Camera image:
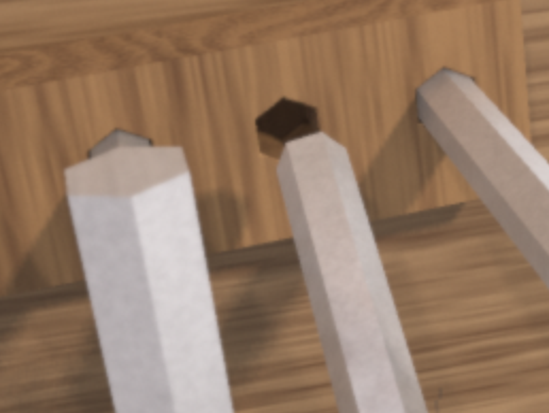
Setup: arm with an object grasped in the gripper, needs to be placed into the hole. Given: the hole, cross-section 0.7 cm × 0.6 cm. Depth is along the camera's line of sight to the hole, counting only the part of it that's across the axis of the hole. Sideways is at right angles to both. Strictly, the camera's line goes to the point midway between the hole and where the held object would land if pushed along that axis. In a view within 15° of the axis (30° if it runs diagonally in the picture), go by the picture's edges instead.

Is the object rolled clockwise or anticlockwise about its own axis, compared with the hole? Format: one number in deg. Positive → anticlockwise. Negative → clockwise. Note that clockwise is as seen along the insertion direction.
-21
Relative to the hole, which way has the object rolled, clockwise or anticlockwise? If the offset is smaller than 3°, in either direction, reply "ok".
Clockwise
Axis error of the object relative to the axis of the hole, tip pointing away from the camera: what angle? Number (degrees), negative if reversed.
-20
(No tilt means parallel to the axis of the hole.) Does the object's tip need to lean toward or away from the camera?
It needs to lean away from the camera.
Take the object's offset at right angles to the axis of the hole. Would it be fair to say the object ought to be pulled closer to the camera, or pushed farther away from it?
pushed
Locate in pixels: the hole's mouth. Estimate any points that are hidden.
(288, 131)
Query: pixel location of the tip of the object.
(310, 156)
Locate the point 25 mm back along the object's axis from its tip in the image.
(372, 374)
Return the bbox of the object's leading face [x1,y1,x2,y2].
[276, 130, 343, 181]
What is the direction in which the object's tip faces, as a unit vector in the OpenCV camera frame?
[-0.23, -0.70, 0.68]
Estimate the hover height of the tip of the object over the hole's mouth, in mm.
13.0 mm
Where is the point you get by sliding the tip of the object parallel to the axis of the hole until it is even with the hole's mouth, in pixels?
(284, 108)
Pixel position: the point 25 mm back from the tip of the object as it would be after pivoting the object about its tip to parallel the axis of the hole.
(373, 277)
